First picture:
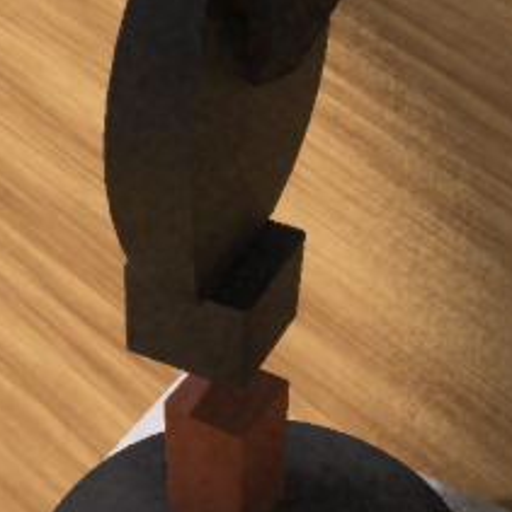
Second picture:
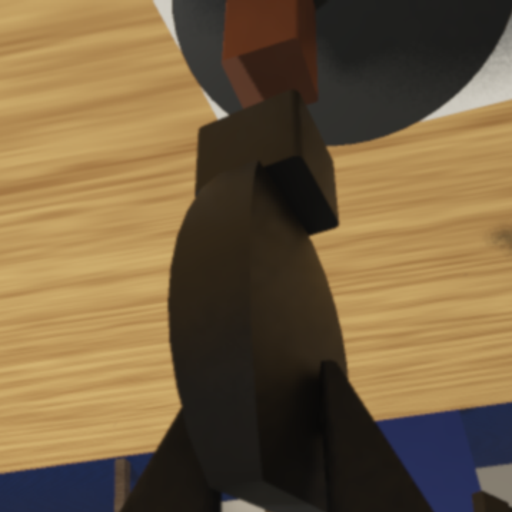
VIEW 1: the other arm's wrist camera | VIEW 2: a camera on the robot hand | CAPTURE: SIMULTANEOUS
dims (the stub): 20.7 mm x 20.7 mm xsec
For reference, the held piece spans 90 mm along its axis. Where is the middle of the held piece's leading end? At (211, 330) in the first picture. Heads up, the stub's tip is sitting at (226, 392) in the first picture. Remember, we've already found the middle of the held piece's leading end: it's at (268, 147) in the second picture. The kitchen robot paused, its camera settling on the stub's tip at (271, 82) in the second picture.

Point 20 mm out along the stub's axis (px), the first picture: (226, 324)
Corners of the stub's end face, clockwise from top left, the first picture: (211, 348), (291, 381), (242, 439), (161, 404)
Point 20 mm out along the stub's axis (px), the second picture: (270, 137)
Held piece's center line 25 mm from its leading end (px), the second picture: (269, 223)
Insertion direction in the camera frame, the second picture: [0.02, -0.90, 0.43]
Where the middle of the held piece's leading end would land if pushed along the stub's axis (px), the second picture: (269, 92)
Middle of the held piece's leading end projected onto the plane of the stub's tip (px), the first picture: (212, 397)
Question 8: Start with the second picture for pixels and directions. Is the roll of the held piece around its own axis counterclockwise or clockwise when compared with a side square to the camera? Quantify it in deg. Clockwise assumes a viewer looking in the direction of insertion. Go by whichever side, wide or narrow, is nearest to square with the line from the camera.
24.1° counterclockwise
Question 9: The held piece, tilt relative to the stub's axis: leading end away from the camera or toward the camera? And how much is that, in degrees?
1.7° away
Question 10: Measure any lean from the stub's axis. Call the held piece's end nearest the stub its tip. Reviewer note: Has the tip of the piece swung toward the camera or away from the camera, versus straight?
The tip has swung 1.7° away from the camera.
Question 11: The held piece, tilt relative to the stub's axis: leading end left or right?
Left
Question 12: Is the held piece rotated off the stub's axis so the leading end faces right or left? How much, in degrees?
1.8° left
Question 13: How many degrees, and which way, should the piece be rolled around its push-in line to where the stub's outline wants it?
5.5° clockwise.
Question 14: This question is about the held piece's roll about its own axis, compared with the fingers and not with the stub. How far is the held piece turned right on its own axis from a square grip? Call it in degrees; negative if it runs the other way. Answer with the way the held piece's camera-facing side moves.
-24.2
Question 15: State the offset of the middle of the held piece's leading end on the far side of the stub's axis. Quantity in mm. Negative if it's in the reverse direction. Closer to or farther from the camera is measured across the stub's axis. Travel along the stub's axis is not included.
3.3
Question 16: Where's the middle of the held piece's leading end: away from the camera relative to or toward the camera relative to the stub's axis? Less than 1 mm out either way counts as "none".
Away
